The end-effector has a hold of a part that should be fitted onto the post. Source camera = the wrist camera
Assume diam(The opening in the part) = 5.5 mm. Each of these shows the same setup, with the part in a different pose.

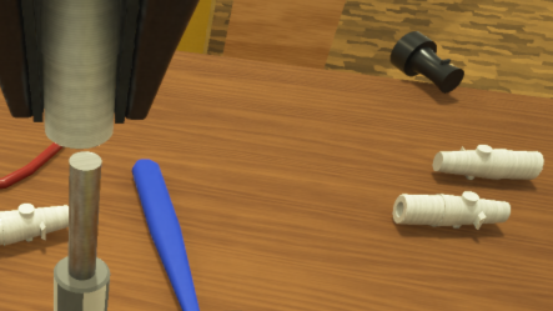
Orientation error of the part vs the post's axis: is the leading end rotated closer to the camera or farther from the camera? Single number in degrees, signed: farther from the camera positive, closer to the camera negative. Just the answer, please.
1
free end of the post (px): (85, 160)

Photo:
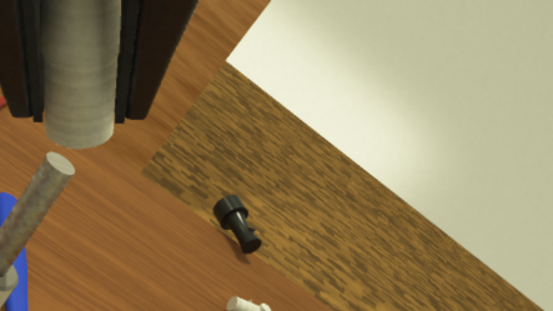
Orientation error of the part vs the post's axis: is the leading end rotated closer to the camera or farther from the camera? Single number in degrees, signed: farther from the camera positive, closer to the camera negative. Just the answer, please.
15
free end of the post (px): (60, 163)

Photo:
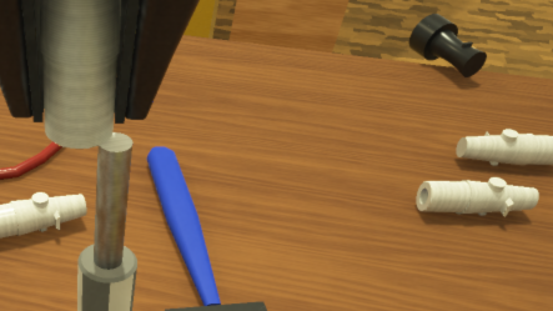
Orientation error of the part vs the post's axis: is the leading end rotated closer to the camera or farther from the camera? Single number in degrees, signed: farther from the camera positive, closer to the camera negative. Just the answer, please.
0
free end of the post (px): (115, 142)

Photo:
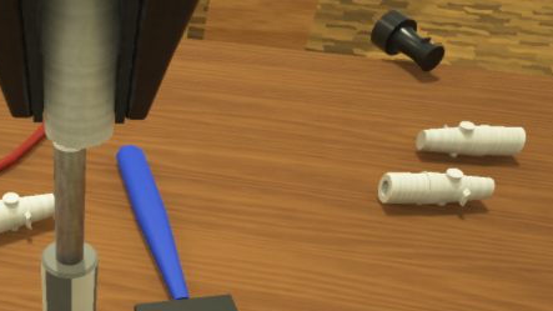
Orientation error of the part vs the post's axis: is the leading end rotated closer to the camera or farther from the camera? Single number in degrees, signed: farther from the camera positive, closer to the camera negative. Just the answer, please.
0
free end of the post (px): (69, 142)

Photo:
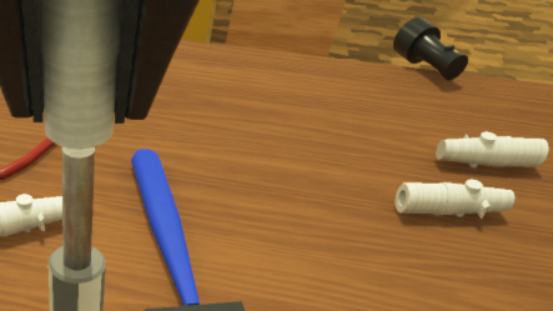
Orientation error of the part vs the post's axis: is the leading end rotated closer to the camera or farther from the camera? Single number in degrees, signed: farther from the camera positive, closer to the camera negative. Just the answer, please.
0
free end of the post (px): (78, 148)
